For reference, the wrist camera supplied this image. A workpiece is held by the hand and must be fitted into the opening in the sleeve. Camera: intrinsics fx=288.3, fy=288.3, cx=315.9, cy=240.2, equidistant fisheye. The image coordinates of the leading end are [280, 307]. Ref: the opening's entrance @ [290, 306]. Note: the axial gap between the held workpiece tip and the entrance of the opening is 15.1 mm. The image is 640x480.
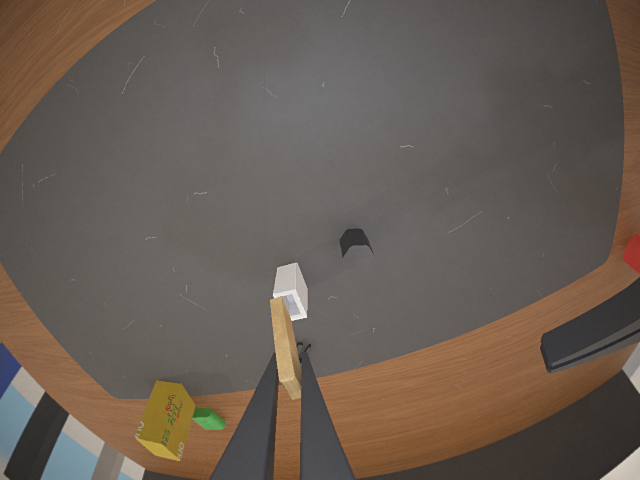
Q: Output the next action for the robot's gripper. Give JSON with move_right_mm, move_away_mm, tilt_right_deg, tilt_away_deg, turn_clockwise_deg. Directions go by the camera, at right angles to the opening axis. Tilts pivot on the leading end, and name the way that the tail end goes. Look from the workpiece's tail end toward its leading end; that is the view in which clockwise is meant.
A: {"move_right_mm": 5.8, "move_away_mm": 11.7, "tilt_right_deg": -9, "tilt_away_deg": 4, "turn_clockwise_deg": 0}
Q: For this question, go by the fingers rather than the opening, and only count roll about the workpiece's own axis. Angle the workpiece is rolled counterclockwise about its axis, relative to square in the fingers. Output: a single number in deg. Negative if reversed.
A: +16
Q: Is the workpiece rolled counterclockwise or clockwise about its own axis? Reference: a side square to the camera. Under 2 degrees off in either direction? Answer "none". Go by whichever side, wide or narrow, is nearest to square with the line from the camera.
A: counterclockwise
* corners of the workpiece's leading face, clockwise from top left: [271, 299], [280, 296], [288, 315], [280, 317]
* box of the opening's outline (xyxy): [279, 294, 300, 317]
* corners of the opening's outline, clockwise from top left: [279, 297], [291, 294], [300, 315], [289, 317]
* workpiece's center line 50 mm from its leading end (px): [291, 378]
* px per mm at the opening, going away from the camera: 1.2
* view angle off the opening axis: 41 degrees
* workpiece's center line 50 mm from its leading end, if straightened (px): [272, 382]
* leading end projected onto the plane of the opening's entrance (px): [282, 290]
